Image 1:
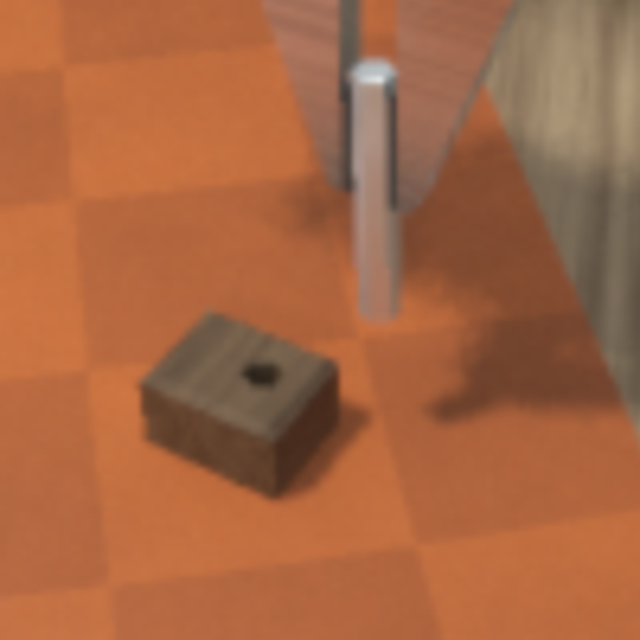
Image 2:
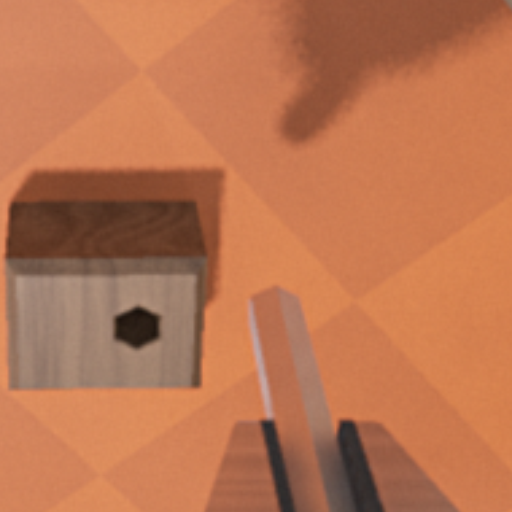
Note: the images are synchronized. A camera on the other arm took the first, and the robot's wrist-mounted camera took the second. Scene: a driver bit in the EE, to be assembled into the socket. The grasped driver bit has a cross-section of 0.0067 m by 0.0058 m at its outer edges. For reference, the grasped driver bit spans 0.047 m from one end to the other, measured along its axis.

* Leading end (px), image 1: (379, 312)
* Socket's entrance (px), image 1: (263, 372)
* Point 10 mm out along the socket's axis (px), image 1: (261, 328)
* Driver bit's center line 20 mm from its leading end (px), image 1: (376, 215)
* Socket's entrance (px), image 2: (138, 328)
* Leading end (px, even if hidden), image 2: (273, 306)
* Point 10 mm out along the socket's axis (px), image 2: (143, 378)
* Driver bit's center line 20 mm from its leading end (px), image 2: (299, 423)
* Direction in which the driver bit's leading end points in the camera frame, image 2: [0.02, -0.37, 0.93]
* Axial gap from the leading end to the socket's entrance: 11.4 mm
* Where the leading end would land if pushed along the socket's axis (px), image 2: (258, 253)
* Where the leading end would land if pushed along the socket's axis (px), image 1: (378, 363)
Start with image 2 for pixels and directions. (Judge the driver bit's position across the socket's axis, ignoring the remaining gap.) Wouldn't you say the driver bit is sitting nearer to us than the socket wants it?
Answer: Yes
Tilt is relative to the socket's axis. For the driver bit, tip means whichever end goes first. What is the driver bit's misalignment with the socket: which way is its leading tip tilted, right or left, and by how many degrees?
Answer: Right, 2.1 degrees
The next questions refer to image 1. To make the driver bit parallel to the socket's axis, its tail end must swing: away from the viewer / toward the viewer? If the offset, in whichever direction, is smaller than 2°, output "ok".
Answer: ok
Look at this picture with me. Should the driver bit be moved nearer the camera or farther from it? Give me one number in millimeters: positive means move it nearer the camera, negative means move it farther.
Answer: +1.8 mm
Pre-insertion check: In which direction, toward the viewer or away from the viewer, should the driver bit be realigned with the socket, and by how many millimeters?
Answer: Toward the viewer, 1.8 mm
